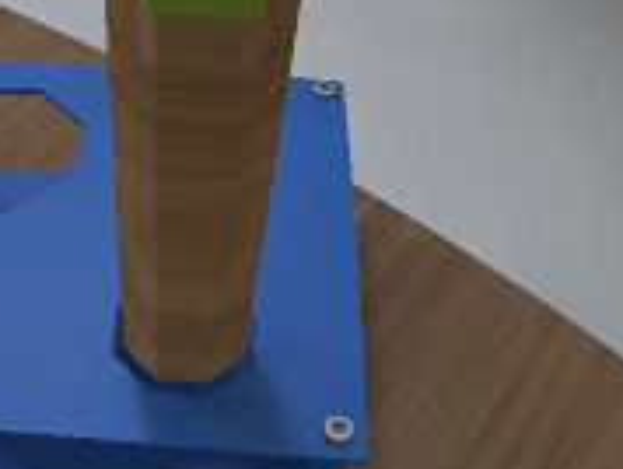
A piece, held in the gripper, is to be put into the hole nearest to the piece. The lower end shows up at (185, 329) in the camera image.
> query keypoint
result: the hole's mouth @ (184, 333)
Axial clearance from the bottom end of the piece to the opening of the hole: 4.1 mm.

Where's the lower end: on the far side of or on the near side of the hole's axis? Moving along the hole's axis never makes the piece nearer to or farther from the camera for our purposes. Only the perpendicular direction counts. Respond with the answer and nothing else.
Near side
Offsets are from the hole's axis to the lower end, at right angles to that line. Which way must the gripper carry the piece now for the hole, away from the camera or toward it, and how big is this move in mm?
Away from the camera, 2 mm.
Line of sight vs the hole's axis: 35°
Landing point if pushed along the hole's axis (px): (184, 341)
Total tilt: 2°
